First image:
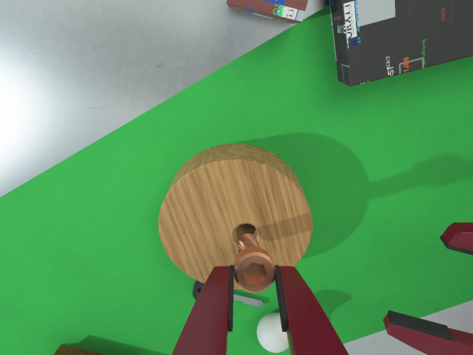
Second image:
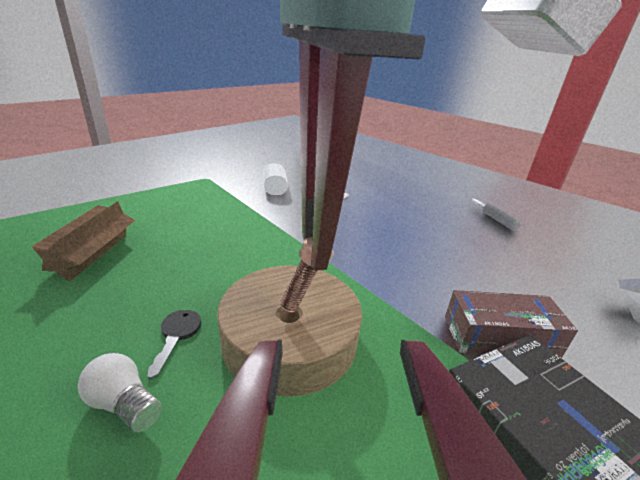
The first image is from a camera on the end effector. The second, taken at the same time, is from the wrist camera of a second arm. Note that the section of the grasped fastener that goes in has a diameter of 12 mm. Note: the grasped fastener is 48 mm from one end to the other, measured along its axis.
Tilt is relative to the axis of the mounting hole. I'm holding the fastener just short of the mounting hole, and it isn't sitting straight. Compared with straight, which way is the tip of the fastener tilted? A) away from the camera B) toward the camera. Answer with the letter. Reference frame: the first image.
A
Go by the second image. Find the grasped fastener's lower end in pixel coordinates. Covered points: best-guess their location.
(288, 305)
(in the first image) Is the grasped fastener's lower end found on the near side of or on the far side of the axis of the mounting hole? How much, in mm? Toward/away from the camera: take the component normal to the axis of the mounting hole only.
far side, 0.9 mm
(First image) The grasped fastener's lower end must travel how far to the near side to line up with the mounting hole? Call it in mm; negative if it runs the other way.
+0.9
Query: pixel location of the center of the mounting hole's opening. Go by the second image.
(289, 313)
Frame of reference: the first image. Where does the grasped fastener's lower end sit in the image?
(247, 242)
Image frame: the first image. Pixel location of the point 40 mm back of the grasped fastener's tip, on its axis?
(253, 267)
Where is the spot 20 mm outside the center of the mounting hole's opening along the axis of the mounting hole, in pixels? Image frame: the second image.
(290, 288)
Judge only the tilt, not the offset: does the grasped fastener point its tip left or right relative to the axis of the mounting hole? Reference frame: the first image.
left
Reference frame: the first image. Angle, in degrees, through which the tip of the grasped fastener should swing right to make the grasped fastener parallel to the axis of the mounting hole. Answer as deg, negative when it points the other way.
+4
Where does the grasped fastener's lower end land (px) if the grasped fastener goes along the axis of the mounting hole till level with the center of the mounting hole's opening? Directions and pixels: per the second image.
(288, 314)
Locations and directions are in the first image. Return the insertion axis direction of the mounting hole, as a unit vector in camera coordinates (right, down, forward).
[0.01, -0.42, 0.91]
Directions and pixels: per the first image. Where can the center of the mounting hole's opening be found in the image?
(246, 234)
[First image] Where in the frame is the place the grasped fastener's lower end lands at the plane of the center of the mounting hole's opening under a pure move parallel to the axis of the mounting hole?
(247, 236)
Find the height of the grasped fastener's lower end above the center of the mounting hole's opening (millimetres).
6.8 mm
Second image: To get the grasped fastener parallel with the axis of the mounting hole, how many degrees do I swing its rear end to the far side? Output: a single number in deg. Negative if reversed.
0
